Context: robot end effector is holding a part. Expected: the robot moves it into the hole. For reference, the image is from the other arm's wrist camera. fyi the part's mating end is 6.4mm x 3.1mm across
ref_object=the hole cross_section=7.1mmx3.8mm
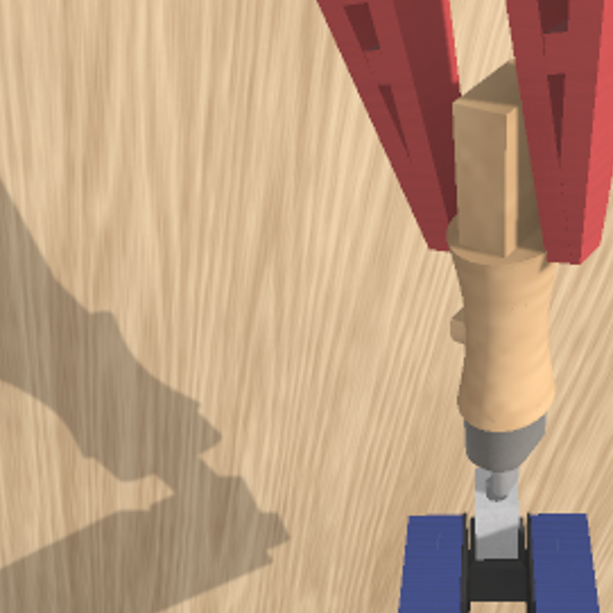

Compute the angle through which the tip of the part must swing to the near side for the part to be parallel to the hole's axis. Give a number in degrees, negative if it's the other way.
+10
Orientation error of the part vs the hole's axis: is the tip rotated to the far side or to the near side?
far side
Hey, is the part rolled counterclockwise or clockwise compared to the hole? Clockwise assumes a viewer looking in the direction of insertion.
clockwise
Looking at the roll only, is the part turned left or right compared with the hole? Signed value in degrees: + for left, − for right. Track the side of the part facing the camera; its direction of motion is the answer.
+31
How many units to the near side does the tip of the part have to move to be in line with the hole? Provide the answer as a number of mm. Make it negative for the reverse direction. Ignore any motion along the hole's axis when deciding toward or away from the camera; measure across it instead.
0
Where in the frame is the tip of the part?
[505, 484]
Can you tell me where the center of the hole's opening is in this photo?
[496, 487]
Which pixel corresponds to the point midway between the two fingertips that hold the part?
[510, 247]
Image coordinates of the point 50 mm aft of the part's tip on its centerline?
[507, 224]
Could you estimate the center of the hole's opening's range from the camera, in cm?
13.1 cm
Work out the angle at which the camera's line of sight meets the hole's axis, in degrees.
49°
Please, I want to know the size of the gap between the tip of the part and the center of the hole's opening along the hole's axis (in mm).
1 mm
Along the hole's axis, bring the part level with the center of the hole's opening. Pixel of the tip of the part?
[505, 486]
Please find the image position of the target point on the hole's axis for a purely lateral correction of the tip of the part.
[496, 485]
